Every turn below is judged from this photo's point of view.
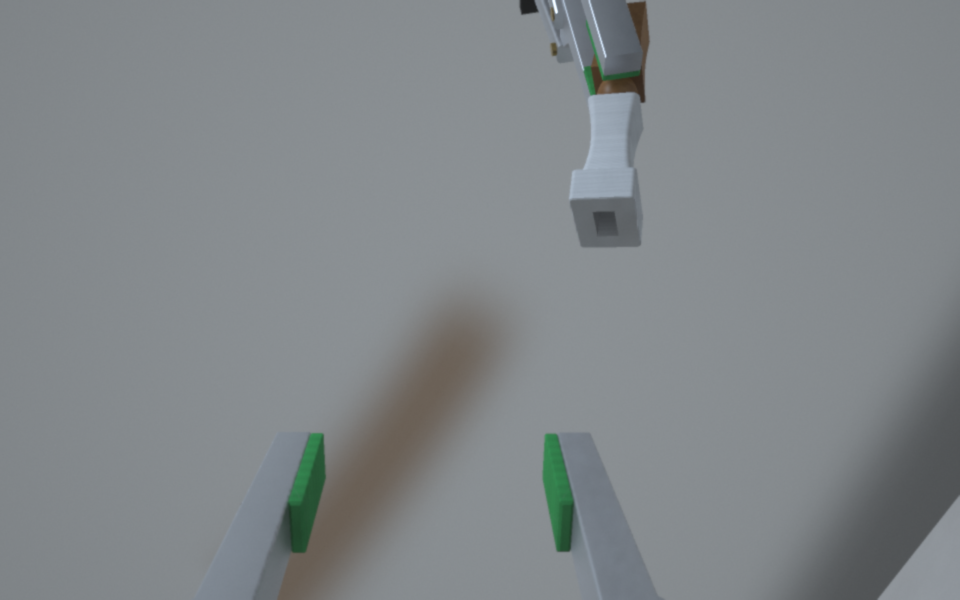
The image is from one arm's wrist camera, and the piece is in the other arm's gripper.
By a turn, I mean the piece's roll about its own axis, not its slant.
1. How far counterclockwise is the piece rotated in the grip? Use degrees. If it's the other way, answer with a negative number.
10
